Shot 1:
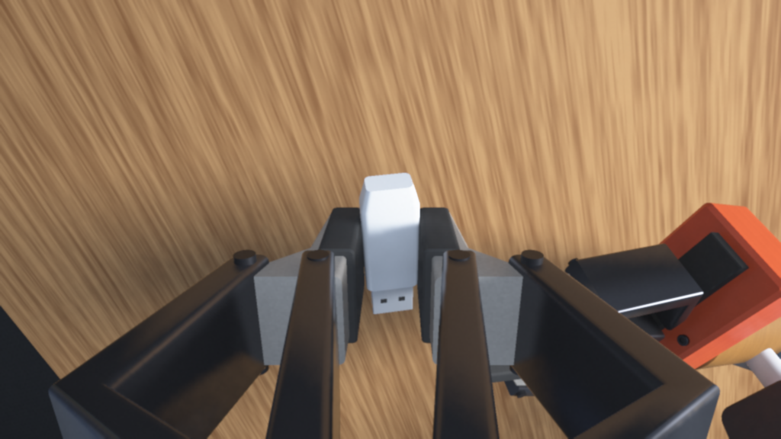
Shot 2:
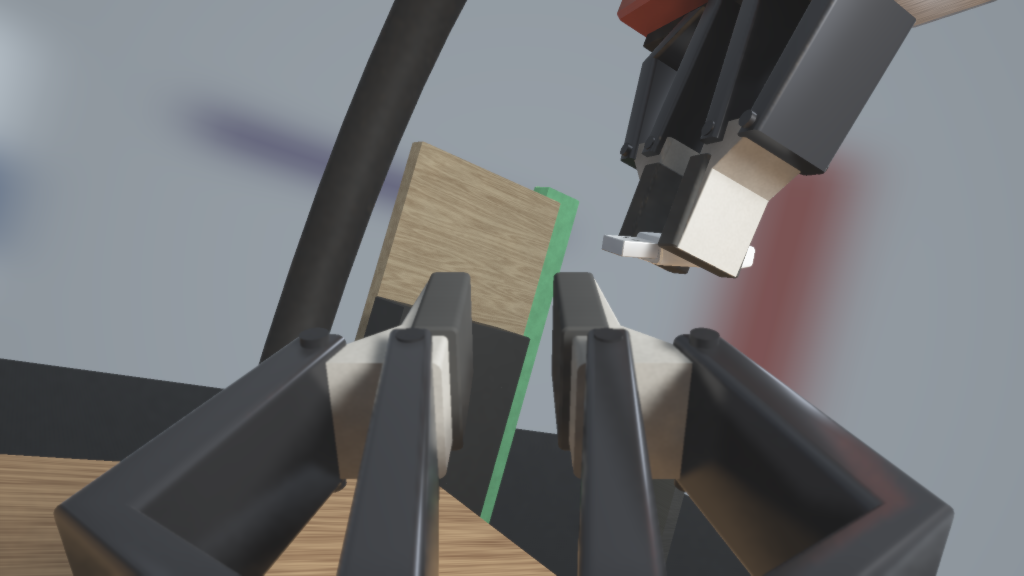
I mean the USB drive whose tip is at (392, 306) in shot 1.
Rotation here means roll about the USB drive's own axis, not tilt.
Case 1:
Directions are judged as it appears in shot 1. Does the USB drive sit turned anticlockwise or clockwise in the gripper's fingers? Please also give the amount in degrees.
Anticlockwise, 9 degrees
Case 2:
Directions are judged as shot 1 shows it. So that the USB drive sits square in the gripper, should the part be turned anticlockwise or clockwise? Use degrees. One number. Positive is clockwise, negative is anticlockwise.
9
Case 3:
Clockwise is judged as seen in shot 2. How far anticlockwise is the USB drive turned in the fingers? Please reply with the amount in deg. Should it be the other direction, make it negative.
-9
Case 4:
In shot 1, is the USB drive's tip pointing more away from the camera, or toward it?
Away
